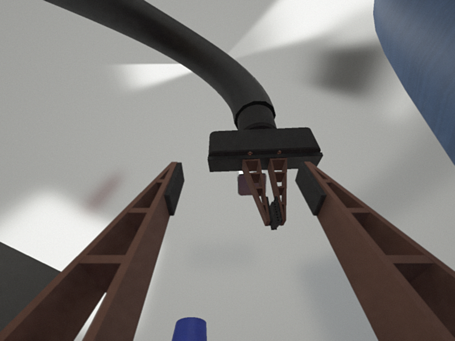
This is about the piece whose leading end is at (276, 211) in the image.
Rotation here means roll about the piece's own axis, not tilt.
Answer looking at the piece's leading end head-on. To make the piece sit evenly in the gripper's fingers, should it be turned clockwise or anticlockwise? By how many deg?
2° clockwise
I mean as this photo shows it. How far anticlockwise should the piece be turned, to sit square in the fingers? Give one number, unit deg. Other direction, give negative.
-2
